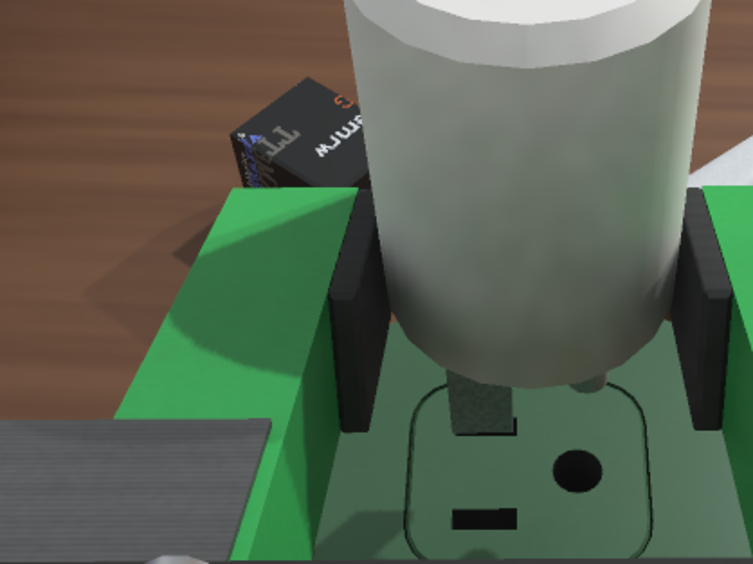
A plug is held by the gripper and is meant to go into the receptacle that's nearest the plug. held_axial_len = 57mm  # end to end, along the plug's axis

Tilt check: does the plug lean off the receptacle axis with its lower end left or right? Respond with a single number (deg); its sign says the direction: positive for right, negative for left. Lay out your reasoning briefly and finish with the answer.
Lower end at (531,378)
30 mm back along its center line: (529,183)
If it were straight, that would be at (530,183)
The difference has a component of 1.0 px left
At about 11.25 px/mm, that's 1.0 / 11.25 = 0.1 mm
Its back end leans asin(0.1 / 30) = 0° that way
So: 0

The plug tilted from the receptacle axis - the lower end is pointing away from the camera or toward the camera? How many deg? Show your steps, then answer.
Lower end at (531,378)
30 mm back along its center line: (529,183)
If it were straight, that would be at (530,183)
The difference has a component of 0.3 px away from the camera
At about 8.12 px/mm, that's 0.3 / 8.12 = 0.0 mm
Its back end leans asin(0.0 / 30) = 0° that way
So: 0°
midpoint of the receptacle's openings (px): (528,471)
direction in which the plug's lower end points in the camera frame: [0.00, 0.64, 0.77]
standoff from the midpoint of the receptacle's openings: 19.1 mm
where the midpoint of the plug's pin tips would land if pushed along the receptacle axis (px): (532,470)
